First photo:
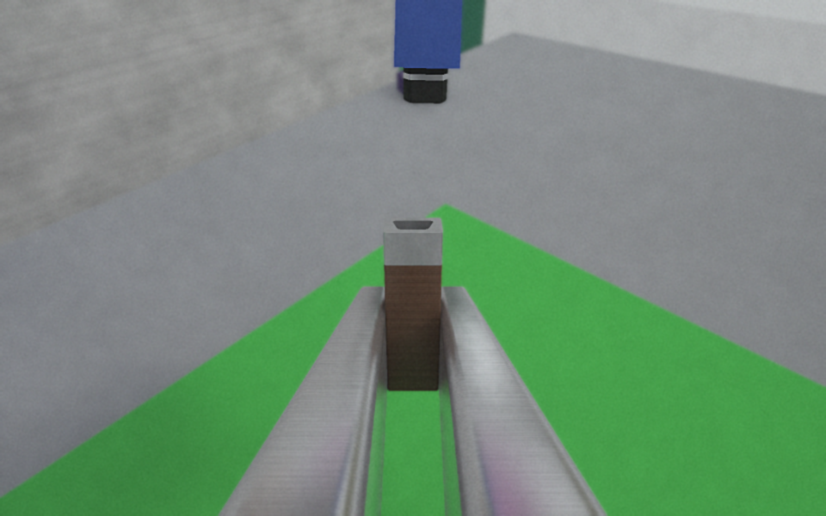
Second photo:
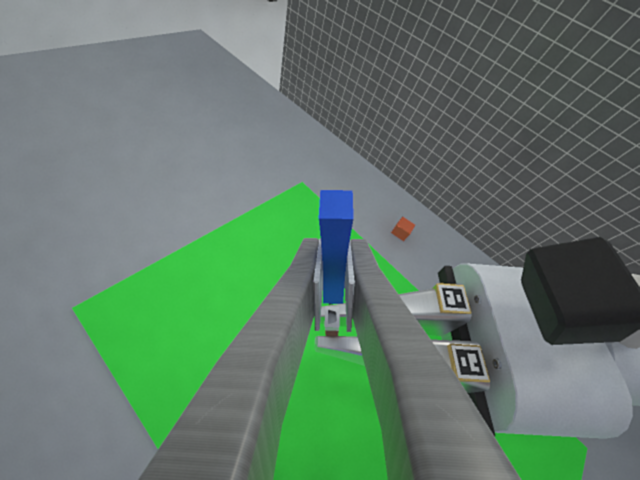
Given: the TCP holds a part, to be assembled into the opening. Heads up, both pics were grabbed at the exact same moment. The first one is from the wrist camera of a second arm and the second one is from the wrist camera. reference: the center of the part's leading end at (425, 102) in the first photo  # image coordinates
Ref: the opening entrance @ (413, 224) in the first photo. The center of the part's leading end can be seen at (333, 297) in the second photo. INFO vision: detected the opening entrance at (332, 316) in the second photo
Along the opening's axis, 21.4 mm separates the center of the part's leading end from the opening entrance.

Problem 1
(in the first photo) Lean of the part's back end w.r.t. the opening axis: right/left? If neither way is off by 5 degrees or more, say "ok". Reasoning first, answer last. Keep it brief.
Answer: Leading end at (425, 102)
10 mm back along its center line: (427, 32)
If it were straight, that would be at (425, 32)
The difference has a component of 1.2 px right
At about 6.6 px/mm, that's 1.2 / 6.6 = 0.2 mm
Its back end leans asin(0.2 / 10) = 1° that way, so its leading end points left
Answer: ok

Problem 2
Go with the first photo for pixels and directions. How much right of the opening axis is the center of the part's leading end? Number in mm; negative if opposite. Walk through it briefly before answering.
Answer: Leading end at (425, 102), opening at (413, 224)
Gap along the axis ≈ 21.4 mm
Pushed straight in, it lands at (423, 225)
Its miss has a component of 10.8 px right
Scale that way ≈ 5.51 px/mm
Offset = 10.8 / 5.51 = 2.0 mm
Answer: 2.0
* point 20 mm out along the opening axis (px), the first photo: (413, 110)
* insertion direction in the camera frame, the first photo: [0.00, 0.90, 0.43]
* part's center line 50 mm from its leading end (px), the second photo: (335, 232)
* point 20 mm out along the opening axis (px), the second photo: (332, 302)
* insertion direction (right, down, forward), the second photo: [0.04, 0.55, 0.83]
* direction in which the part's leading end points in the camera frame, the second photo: [0.03, 0.57, 0.82]
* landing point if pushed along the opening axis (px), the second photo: (332, 313)

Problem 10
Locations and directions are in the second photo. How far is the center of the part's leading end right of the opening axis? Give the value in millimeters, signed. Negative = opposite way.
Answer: 0.4
